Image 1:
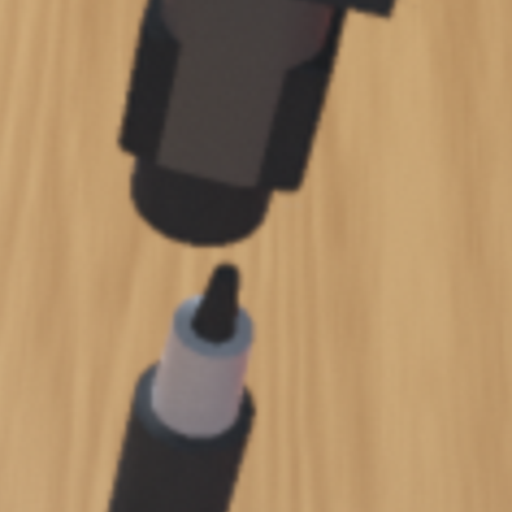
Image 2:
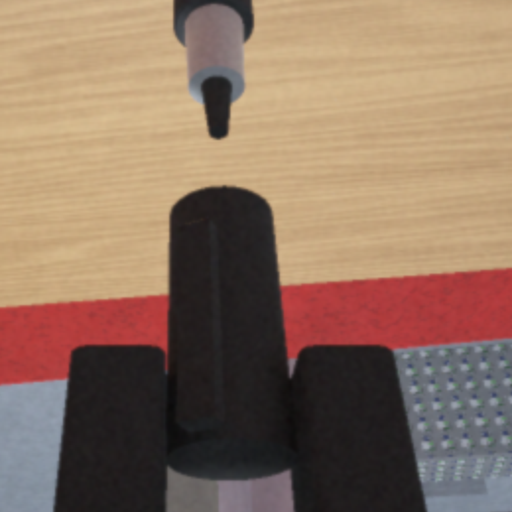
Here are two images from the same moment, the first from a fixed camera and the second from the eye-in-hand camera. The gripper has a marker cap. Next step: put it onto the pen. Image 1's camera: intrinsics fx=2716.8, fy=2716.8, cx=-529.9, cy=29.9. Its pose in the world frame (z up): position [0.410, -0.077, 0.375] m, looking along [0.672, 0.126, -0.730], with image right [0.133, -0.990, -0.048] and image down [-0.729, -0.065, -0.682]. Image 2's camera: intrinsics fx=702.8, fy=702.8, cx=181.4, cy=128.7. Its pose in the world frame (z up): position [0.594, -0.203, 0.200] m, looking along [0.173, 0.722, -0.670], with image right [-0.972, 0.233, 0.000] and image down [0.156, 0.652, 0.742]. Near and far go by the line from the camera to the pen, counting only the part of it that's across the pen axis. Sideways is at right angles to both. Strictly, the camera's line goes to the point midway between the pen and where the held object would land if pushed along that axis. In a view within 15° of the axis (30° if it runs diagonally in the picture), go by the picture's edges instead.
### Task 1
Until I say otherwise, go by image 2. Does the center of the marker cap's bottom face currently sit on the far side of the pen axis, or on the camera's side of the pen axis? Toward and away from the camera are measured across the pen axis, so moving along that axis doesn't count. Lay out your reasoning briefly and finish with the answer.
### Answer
Image 2: leading end at (220, 215), pen at (218, 132)
Image 1: leading end at (198, 196), pen at (226, 273)
Let g be the gap along the axis, d the offset away from image 2's camera, and s the offset to the right in image 2
s ≈ -0.2 mm
In image 2 it looks 12.1 mm out along the axis: 0.75 g + 0.67 d = 12.1
In image 1 it looks -4.9 mm across the axis (right is positive): -1.0 d + 0.07 s = -4.9
Solving: g = 11.8 mm, d = 4.9 mm
Answer: far side
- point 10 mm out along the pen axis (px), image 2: (221, 185)
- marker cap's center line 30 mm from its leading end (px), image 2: (230, 427)
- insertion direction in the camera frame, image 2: [0.00, -0.74, 0.67]
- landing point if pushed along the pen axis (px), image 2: (218, 153)
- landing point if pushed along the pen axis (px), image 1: (183, 262)
